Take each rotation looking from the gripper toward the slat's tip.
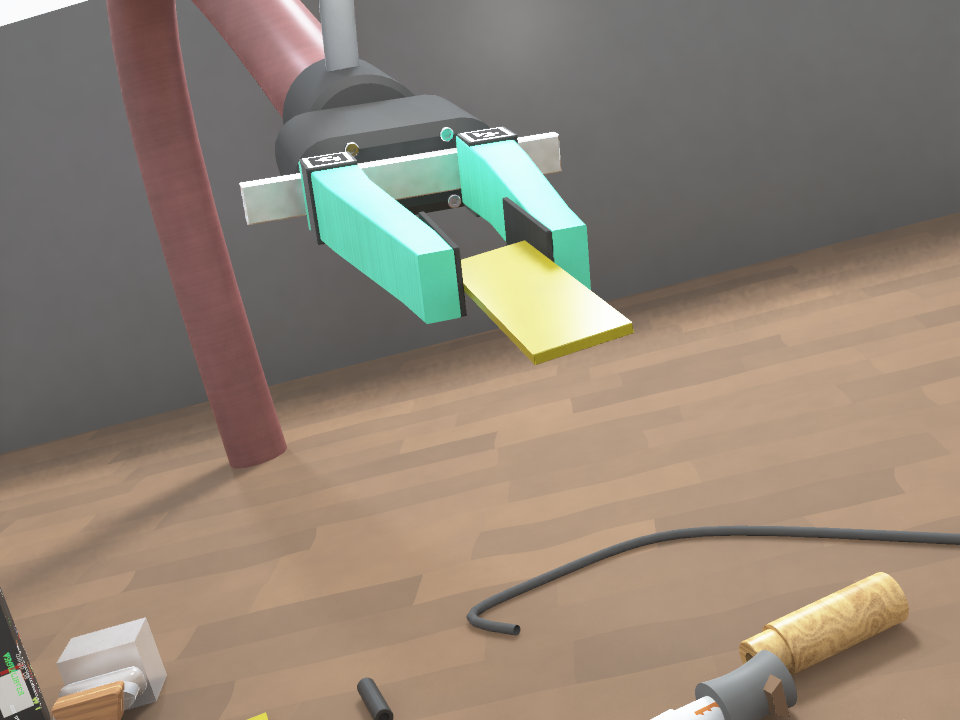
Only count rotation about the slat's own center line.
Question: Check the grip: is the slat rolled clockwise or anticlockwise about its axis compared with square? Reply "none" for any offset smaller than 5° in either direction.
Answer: clockwise
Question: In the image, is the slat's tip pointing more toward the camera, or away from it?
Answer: toward
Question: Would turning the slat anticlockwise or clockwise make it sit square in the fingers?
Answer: anticlockwise
